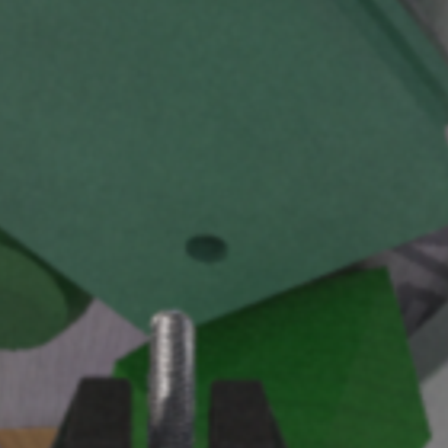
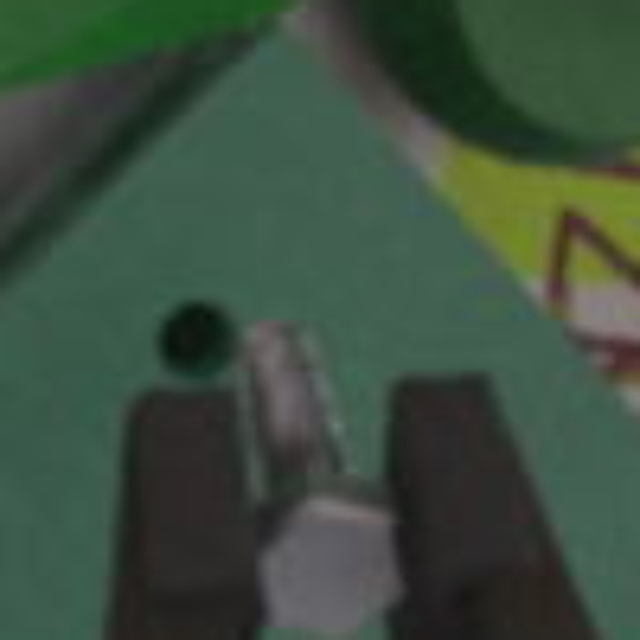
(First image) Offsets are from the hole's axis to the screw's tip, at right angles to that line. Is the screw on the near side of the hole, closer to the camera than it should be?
No

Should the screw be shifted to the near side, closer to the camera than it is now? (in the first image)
Yes

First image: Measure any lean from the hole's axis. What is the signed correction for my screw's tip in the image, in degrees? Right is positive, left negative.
4.9°

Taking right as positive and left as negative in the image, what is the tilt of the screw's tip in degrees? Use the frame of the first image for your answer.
-4.9°

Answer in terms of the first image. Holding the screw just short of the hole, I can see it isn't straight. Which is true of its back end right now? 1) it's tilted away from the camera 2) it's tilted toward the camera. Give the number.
2

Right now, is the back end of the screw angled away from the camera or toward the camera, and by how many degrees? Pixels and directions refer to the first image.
Toward the camera, 14.2 degrees

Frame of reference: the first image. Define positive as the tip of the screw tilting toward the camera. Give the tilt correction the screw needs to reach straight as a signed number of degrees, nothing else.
14.2

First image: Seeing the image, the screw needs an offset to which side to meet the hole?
The right
